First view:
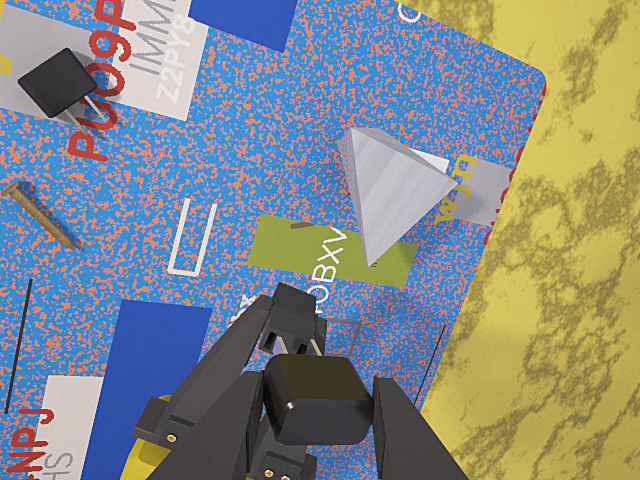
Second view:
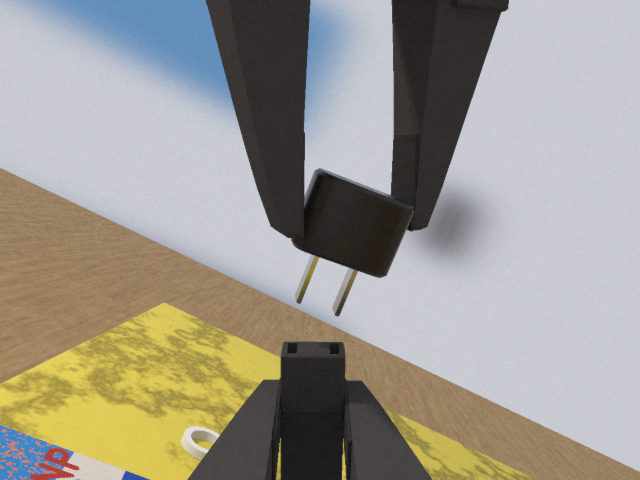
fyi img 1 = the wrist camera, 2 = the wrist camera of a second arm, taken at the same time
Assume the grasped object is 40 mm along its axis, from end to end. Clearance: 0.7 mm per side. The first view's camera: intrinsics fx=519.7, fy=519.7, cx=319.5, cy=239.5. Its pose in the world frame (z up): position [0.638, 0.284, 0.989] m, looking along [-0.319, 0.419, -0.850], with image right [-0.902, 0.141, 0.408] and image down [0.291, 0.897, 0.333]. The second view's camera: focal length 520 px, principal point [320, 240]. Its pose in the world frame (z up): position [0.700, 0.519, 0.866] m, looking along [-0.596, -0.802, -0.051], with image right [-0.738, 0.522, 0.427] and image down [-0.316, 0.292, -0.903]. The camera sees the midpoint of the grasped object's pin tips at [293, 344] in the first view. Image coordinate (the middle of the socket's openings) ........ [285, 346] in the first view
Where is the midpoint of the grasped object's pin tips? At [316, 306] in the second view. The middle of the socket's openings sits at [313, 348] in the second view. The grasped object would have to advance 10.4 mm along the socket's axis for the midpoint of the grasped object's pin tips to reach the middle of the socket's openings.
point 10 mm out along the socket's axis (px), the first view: [283, 360]
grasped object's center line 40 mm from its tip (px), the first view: [328, 425]
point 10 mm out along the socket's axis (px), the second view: [313, 316]
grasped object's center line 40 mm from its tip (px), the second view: [365, 187]
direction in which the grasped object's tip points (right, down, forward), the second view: [-0.37, 0.91, 0.18]
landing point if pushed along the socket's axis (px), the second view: [315, 338]
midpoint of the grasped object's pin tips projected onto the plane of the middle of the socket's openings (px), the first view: [295, 330]
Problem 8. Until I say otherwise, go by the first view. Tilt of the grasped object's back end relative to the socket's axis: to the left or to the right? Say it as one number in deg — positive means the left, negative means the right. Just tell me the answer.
-20.0
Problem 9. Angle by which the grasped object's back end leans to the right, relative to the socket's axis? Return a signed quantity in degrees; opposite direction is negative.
20.0
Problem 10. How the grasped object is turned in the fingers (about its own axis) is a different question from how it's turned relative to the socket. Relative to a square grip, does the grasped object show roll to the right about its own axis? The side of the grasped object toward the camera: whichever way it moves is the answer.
yes
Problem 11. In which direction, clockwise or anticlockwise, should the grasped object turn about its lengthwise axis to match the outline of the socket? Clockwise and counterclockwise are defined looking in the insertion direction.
clockwise
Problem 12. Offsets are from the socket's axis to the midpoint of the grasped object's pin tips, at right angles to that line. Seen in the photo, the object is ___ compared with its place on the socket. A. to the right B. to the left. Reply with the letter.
A
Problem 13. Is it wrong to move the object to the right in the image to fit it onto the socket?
Yes
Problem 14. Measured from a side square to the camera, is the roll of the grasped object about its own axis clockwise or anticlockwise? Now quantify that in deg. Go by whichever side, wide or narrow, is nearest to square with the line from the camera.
clockwise, 35.3 degrees
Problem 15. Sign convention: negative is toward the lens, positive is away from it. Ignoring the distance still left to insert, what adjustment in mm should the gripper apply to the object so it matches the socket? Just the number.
8
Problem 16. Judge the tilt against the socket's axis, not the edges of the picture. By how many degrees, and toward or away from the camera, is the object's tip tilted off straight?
4.5 degrees, toward the camera.
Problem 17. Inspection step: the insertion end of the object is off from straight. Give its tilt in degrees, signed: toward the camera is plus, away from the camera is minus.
4.5°
